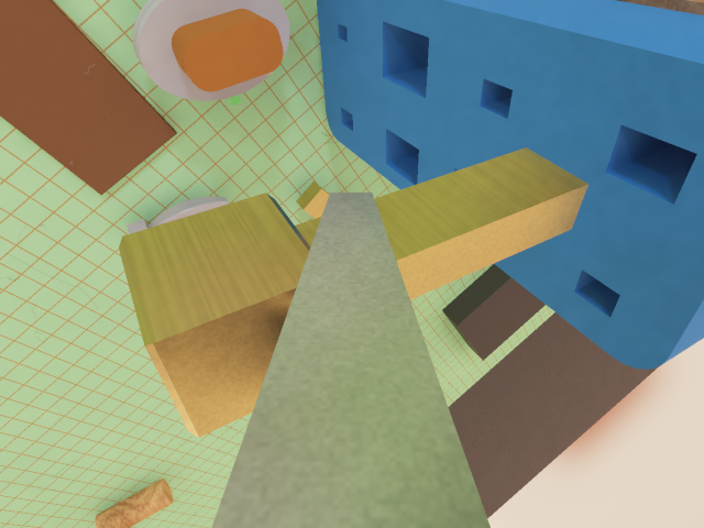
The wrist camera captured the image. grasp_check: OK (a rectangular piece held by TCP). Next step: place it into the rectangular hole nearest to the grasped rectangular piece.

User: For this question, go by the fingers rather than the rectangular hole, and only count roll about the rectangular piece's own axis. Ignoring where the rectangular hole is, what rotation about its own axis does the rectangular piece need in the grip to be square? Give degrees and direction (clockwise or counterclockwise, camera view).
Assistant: 2° clockwise

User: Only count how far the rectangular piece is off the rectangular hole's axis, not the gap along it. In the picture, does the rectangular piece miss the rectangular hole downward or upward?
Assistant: It misses upward in the picture.

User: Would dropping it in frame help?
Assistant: Yes

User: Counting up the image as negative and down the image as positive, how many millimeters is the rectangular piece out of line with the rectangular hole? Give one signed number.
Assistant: -3 mm

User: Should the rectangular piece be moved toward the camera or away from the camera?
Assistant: toward the camera

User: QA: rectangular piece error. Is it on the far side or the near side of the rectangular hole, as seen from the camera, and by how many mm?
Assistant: Far side, 1 mm

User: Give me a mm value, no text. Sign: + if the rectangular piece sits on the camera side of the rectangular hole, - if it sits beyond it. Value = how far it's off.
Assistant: -1

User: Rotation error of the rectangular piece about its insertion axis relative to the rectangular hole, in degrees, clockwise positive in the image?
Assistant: +3

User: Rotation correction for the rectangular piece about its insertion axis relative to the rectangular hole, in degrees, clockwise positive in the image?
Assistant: -3

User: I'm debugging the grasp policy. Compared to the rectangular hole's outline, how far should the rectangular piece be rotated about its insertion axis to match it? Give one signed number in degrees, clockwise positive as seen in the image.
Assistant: -3°
